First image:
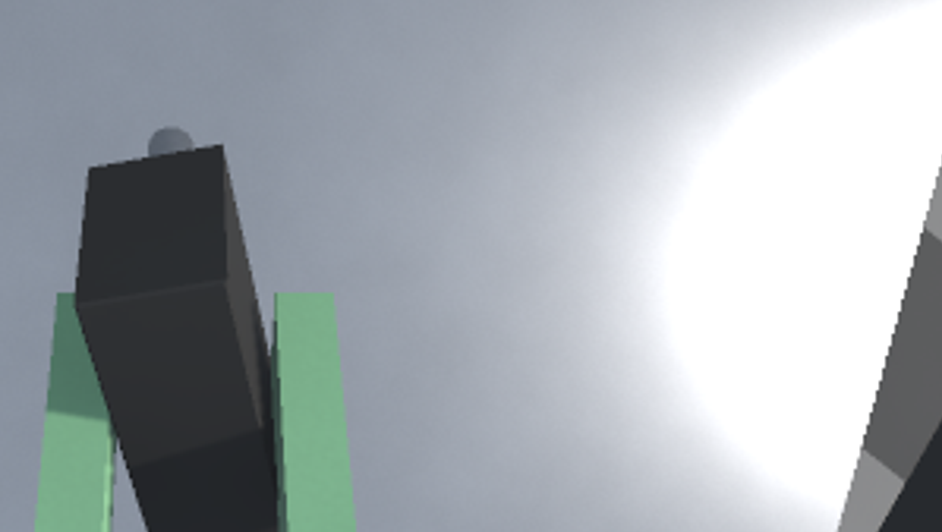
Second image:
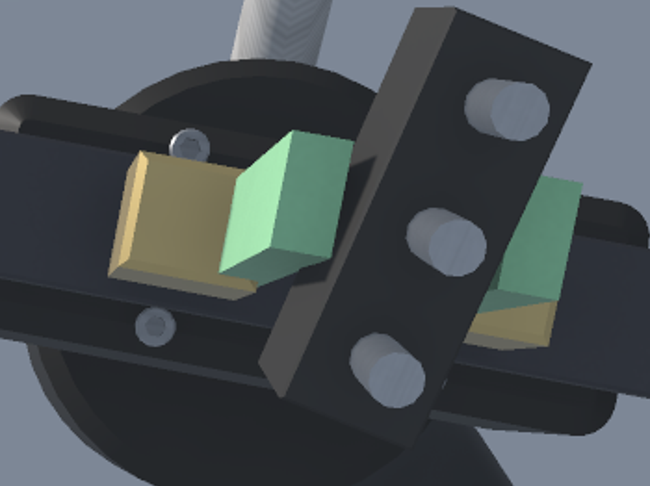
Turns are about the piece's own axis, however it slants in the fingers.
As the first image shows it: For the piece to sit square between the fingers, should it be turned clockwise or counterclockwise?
Clockwise

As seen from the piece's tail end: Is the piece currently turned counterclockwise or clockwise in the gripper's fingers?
Counterclockwise
